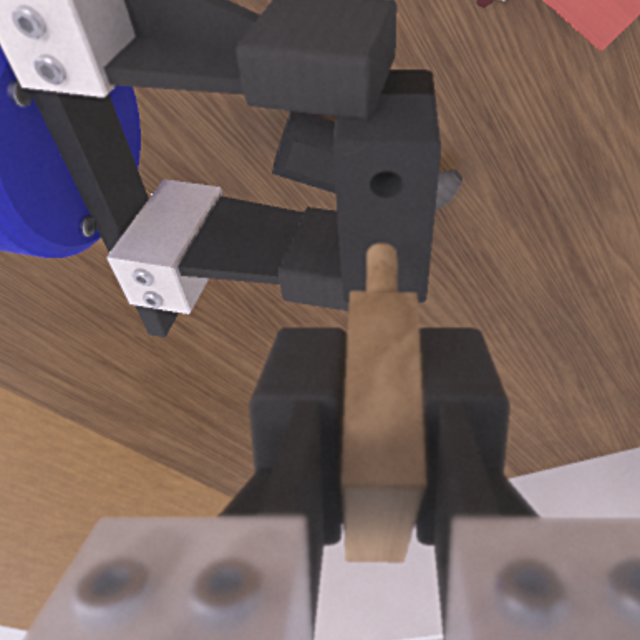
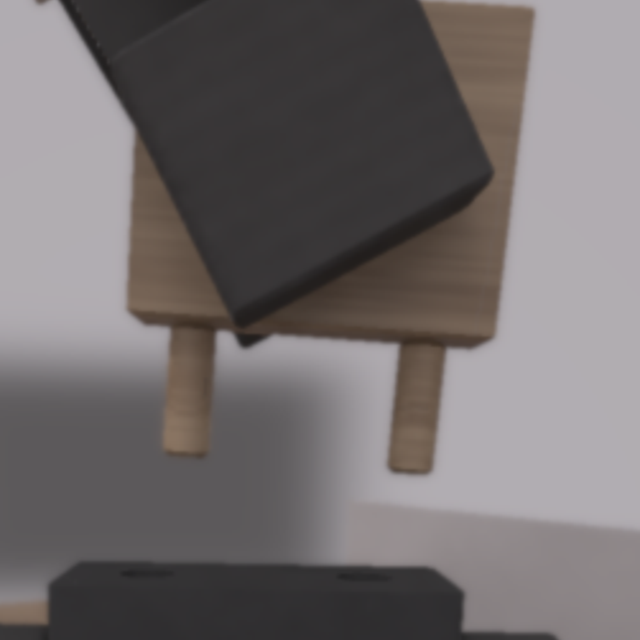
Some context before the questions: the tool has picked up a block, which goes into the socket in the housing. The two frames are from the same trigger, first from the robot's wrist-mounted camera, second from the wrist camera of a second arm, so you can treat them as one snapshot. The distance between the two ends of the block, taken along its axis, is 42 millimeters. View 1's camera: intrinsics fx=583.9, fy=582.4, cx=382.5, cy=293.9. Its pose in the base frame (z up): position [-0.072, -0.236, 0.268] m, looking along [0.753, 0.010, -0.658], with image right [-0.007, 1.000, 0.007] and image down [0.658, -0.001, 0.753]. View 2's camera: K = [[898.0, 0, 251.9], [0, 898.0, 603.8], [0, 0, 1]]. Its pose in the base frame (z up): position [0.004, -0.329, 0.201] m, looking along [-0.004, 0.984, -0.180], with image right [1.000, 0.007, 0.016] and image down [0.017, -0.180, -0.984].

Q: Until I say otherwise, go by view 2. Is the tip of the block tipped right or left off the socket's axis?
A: Left

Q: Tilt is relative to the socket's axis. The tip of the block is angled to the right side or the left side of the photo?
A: It is angled to the left side.

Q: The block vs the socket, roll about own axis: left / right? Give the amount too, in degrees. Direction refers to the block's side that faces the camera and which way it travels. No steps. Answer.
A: Left, 2 deg

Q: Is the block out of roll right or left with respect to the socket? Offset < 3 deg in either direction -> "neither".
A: neither

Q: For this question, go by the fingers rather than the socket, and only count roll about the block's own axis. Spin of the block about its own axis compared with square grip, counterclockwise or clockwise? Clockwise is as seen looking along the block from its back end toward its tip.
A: Clockwise

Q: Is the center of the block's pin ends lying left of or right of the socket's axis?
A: Right
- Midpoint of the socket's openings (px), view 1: (385, 233)
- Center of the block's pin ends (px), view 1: (379, 293)
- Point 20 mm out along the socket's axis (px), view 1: (386, 314)
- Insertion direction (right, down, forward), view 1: [0.00, -0.75, 0.66]
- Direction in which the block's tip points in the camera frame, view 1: [0.00, -0.79, 0.61]
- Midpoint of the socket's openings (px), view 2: (256, 575)
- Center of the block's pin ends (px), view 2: (297, 465)
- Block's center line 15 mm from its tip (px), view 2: (309, 314)
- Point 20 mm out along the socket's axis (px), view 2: (259, 382)
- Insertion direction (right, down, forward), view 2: [-0.02, 0.98, 0.19]
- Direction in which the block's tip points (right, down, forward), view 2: [-0.08, 0.98, 0.19]
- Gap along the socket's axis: 12 mm
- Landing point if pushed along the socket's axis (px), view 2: (294, 577)
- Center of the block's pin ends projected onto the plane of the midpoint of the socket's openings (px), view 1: (379, 248)

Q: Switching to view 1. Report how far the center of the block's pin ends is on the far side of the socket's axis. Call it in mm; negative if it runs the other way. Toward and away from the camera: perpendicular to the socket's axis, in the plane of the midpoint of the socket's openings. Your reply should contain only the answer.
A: 4
